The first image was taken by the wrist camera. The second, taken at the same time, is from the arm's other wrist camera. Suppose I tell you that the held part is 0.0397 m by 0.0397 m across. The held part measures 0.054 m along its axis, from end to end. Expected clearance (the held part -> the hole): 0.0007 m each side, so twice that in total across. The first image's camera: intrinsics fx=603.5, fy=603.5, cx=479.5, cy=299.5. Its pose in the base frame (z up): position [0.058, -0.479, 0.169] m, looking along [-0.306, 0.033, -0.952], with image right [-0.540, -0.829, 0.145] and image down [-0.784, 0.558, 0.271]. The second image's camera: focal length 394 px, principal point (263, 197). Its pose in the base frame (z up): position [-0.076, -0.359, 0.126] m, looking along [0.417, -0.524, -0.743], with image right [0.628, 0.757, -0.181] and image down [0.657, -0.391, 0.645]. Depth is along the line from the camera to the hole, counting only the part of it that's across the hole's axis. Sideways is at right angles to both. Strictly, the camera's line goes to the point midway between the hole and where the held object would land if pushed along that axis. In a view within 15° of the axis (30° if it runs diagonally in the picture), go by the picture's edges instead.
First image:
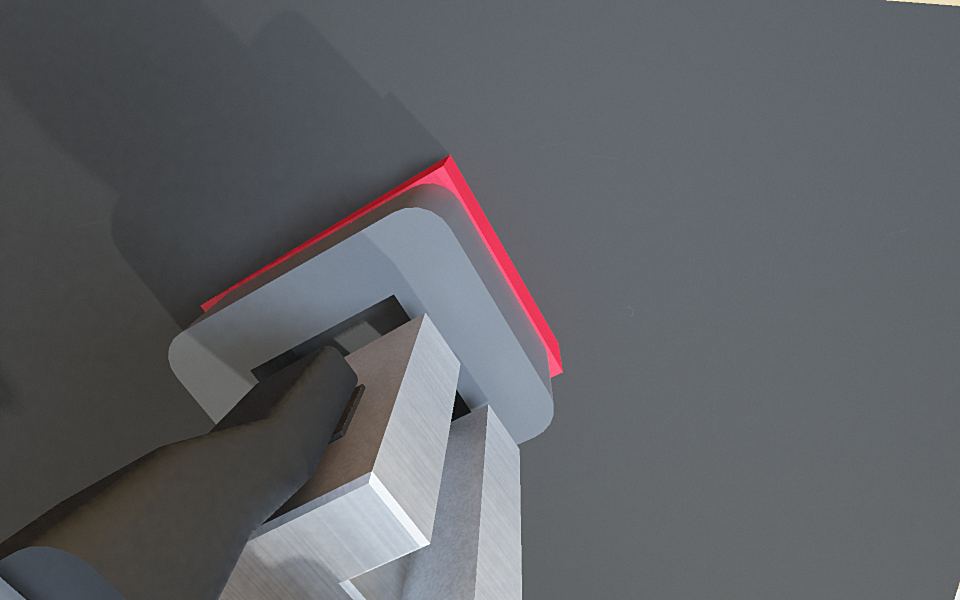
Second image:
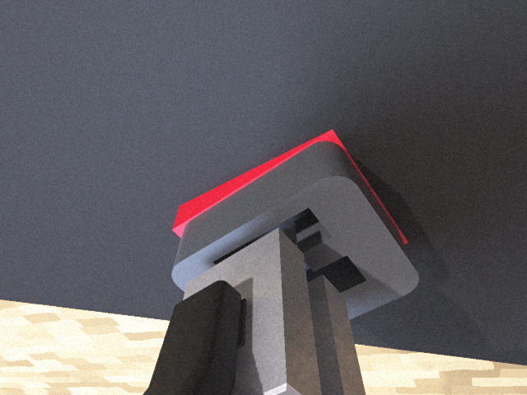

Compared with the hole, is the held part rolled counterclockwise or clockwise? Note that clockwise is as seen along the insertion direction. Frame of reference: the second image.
counterclockwise
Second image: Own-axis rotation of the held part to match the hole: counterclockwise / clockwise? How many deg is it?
clockwise, 2°
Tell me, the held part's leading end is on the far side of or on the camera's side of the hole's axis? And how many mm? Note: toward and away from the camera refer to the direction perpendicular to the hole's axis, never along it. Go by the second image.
far side, 0.5 mm
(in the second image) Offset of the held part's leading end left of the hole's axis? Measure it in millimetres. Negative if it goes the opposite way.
+9.2
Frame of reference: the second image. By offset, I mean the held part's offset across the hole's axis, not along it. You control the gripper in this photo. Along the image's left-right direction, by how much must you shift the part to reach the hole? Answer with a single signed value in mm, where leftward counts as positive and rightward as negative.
-9.2 mm
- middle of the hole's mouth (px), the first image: (368, 401)
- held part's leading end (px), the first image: (401, 419)
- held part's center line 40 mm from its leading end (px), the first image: (360, 552)
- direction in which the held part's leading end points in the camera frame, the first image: [0.05, -0.38, 0.92]
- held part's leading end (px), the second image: (266, 287)
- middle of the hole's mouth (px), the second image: (291, 271)
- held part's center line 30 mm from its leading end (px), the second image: (267, 363)
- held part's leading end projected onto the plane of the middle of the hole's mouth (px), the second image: (266, 273)
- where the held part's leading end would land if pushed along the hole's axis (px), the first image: (406, 402)
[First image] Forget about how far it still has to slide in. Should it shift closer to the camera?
No
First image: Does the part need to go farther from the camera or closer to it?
Farther from the camera, by 3.2 mm.
